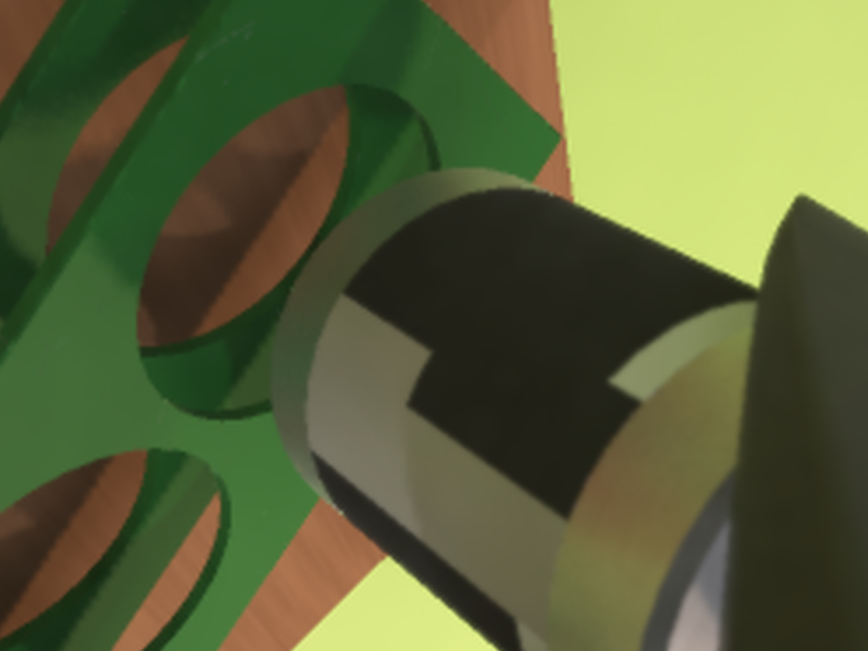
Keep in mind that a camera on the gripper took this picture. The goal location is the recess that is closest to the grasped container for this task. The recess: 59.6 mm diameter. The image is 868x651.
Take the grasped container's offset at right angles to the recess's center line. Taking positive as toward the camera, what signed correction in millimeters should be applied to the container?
+5 mm
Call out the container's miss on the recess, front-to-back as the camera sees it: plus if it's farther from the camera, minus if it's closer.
+5 mm
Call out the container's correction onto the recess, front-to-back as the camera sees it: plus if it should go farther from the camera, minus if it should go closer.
-5 mm
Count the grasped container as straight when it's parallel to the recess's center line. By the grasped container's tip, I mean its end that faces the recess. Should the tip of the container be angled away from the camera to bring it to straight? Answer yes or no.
no
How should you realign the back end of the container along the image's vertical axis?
Tilt it down
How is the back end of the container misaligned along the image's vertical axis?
Tilted up
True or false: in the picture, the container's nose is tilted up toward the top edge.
False
